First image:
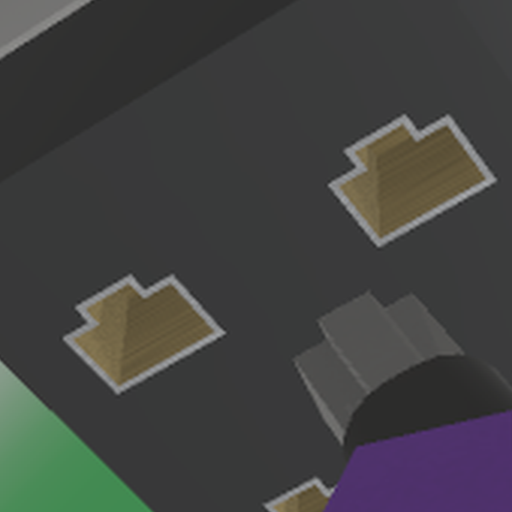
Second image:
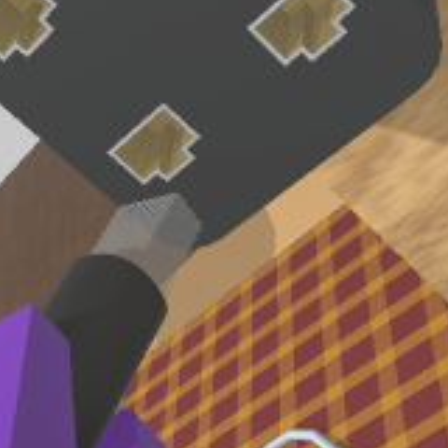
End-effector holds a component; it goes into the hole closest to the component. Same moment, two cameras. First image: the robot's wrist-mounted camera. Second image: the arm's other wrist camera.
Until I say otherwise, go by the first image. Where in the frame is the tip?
(366, 354)
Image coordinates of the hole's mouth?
(412, 182)
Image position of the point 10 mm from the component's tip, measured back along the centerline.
(408, 408)
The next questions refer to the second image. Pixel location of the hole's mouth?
(153, 144)
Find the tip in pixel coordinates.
(161, 214)
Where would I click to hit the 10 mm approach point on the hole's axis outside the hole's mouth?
(145, 178)
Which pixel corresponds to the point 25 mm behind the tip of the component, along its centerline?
(88, 342)
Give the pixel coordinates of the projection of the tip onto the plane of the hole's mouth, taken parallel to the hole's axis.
(179, 130)
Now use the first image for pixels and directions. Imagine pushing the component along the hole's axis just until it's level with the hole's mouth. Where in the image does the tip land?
(361, 200)
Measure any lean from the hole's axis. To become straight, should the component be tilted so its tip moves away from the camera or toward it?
It should be tilted so its tip moves toward the camera.
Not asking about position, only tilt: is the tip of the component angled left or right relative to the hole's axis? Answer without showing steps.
Left
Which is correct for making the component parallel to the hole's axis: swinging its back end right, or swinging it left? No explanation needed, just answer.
Left
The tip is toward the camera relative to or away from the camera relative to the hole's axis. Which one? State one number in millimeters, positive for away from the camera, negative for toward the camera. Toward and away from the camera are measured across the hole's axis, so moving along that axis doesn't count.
1.8
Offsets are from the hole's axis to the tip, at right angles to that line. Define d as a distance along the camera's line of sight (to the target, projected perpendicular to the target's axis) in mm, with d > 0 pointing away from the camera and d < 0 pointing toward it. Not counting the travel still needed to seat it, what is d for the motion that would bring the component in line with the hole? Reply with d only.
-1.8
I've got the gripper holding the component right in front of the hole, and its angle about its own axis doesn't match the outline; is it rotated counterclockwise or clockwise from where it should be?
It's rotated 13° clockwise from where it should be.
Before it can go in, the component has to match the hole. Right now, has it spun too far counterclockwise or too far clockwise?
clockwise
